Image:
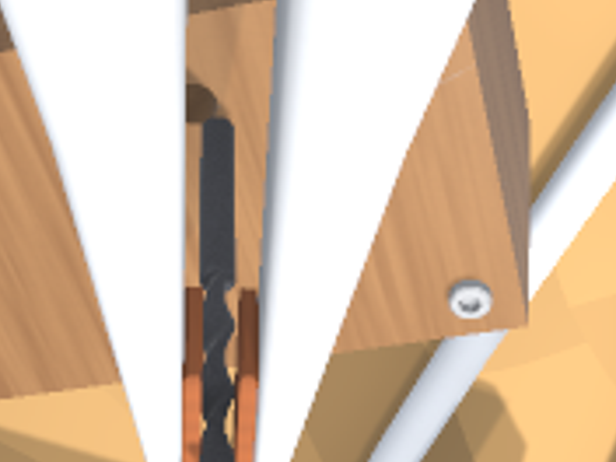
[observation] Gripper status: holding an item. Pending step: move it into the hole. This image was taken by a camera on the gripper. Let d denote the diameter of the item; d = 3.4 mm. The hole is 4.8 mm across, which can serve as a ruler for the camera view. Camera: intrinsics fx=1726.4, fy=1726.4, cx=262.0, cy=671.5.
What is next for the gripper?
Swing the item's tail end 6 degrees left, pivoting on its leading end. Move the item 2.8 mm left and 1.2 mm closer to the camera. Then guide it straight in.

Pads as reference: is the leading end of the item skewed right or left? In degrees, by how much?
0 degrees
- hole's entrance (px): [193, 104]
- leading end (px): [217, 128]
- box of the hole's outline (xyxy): [169, 83, 217, 124]
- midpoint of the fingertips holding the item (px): [216, 456]
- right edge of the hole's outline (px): [217, 109]
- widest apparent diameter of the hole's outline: 49 px
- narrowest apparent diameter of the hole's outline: 41 px
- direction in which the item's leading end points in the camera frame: [-0.01, -0.80, 0.60]
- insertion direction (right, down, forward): [0.10, -0.80, 0.59]
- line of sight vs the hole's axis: 36 degrees
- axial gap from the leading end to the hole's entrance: 1.4 mm
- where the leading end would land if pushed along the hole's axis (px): [219, 119]
